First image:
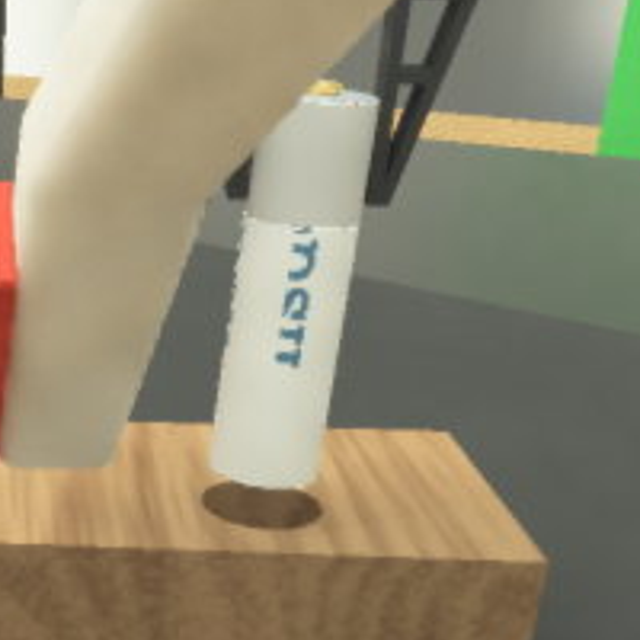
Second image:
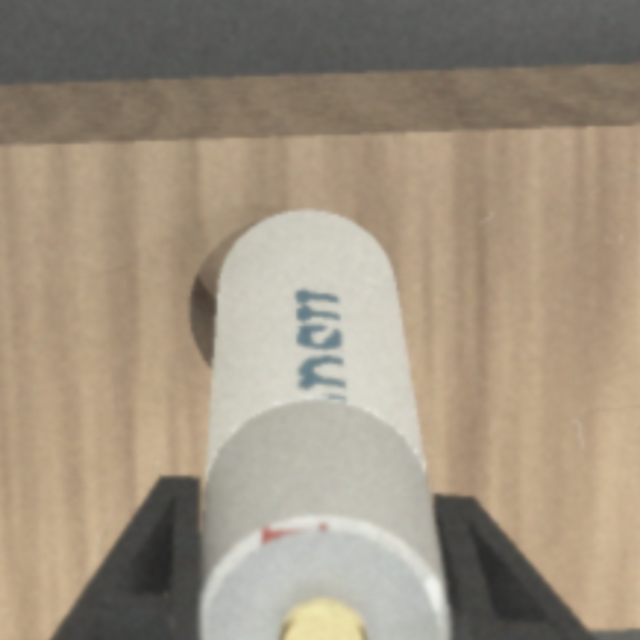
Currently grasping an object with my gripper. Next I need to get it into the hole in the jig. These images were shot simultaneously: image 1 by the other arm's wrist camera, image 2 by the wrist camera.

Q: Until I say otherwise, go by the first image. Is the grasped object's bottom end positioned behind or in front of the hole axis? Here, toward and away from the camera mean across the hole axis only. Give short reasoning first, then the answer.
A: The first image: leading end at (261, 471), hole at (261, 504)
The second image: leading end at (306, 292), hole at (287, 311)
Let g be the gap along the axis, d the offset away from the first image's camera, and s the offset to the right in the first image
s ≈ -0.5 mm
In the first image it looks 4.4 mm out along the axis: 0.91 g + 0.4 d = 4.4
In the second image it looks -1.3 mm out along the axis: 0.35 g + 0.89 d - 0.28 s = -1.3
Solving: g = 6.7 mm, d = -4.3 mm
Answer: In front

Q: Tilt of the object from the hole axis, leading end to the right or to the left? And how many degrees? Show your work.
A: Leading end at (261, 471)
50 mm back along its center line: (320, 93)
If it were straight, that would be at (308, 95)
The difference has a component of 11.2 px to the right
At about 8.48 px/mm, that's 11.2 / 8.48 = 1.3 mm
Its back end leans asin(1.3 / 50) = 1° that way, so its leading end points to the left
Answer: Left, 1 degree

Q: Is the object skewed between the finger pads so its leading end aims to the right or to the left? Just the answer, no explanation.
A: Left

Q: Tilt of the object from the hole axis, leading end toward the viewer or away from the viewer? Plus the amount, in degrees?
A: Toward, 3 degrees
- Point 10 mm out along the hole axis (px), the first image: (269, 437)
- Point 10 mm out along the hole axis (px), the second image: (292, 355)
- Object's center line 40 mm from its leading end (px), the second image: (318, 545)
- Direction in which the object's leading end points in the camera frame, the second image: [0.06, -0.23, 0.97]
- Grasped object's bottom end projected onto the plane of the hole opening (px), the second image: (302, 264)
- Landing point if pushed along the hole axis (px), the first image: (256, 516)
